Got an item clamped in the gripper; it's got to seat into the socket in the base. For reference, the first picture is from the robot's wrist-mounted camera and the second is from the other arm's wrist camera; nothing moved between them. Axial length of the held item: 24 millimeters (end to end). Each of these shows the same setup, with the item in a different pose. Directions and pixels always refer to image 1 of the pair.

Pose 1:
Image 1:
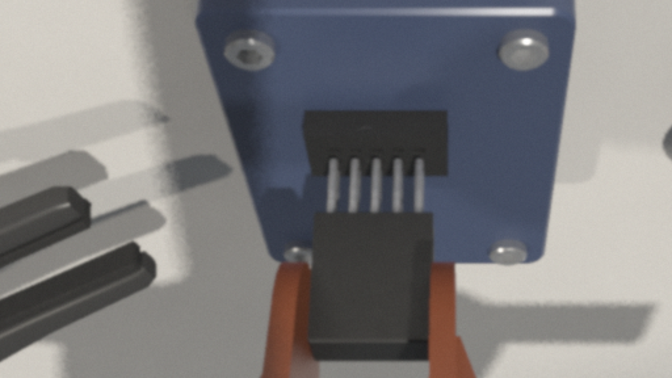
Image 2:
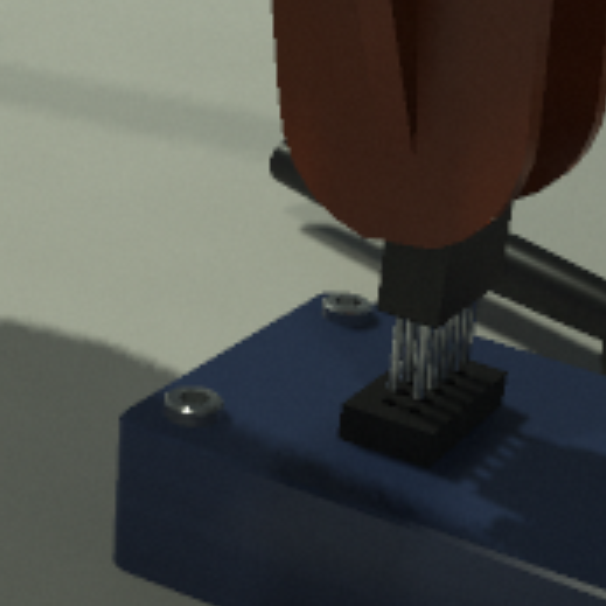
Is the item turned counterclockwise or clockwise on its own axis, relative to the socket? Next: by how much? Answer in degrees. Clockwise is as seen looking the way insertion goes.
0°

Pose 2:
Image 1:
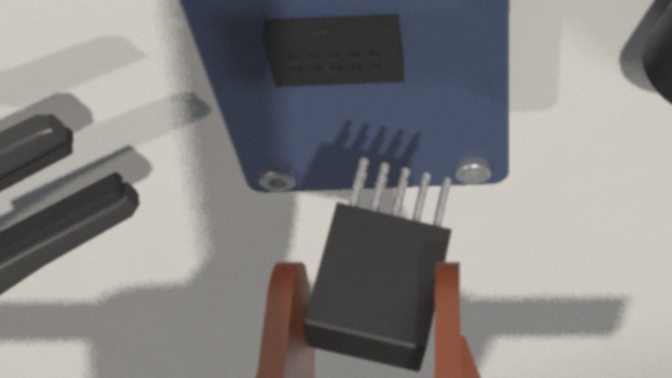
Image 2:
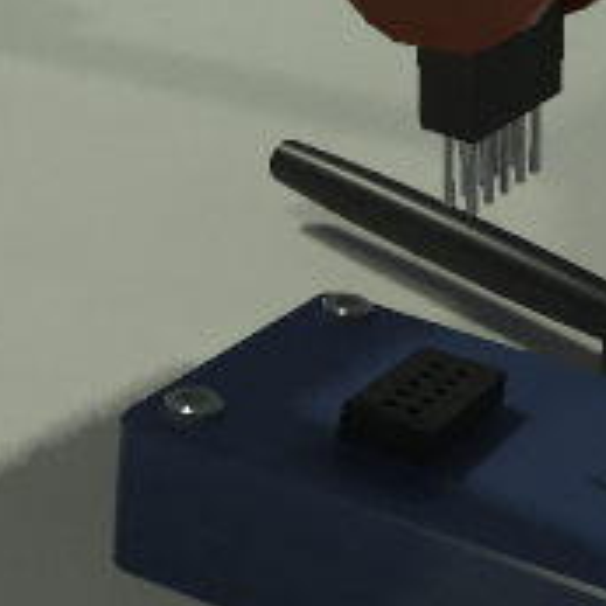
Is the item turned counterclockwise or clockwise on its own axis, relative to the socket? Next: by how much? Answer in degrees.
clockwise, 11°

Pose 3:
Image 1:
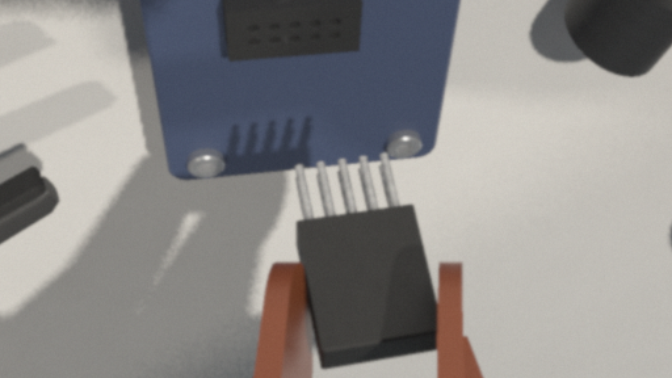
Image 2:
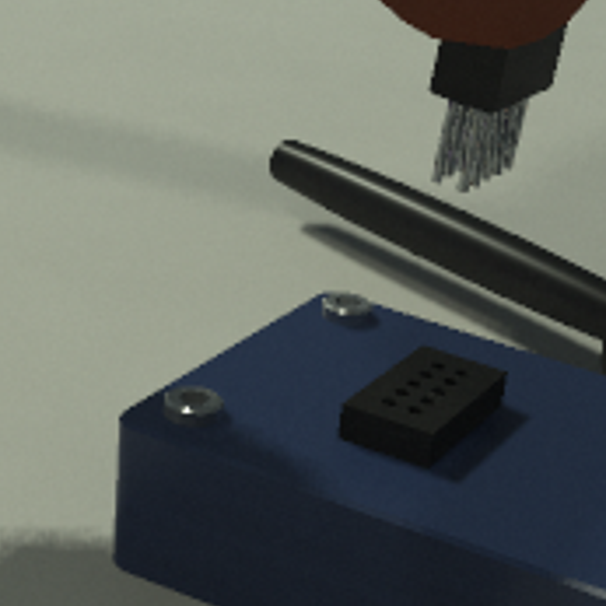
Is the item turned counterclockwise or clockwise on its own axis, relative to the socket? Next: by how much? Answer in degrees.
counterclockwise, 1°

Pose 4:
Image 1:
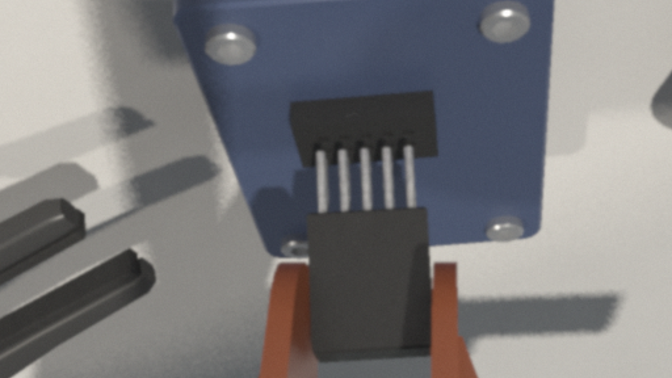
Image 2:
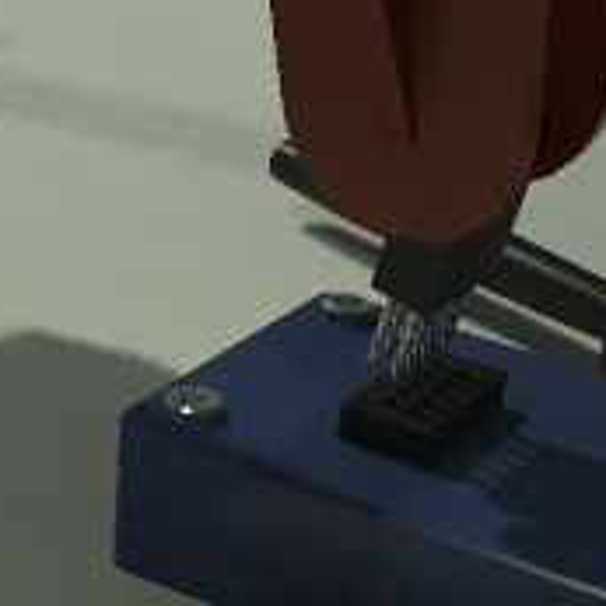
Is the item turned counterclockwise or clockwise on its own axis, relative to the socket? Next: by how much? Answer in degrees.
clockwise, 2°

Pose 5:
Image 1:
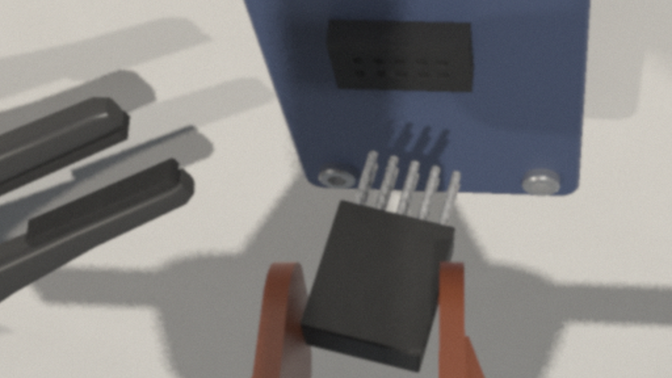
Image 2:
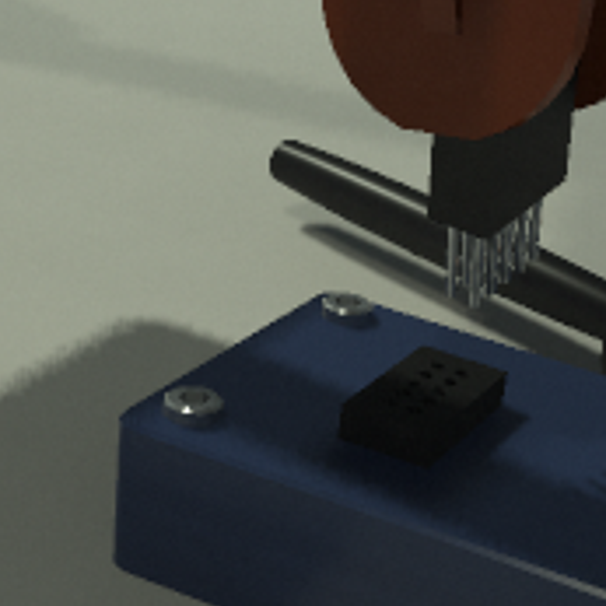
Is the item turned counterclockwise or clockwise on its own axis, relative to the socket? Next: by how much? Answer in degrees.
clockwise, 6°
